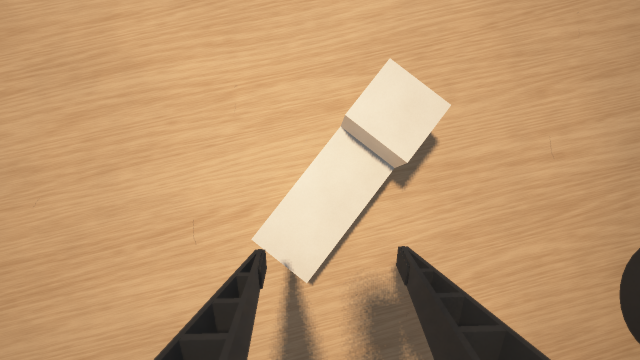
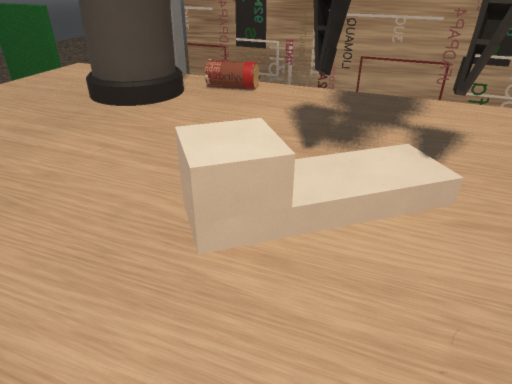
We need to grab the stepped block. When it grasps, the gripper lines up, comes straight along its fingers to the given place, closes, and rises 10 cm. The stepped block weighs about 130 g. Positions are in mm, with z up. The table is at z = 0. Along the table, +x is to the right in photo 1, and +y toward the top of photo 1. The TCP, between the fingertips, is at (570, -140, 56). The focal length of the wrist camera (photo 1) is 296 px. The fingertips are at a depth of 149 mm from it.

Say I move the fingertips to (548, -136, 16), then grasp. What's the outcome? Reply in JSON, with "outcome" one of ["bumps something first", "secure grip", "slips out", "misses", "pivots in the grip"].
{"outcome": "slips out"}

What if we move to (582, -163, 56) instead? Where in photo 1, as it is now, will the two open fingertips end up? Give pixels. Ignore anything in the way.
(289, 305) and (420, 301)

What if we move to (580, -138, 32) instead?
(289, 247) and (401, 244)
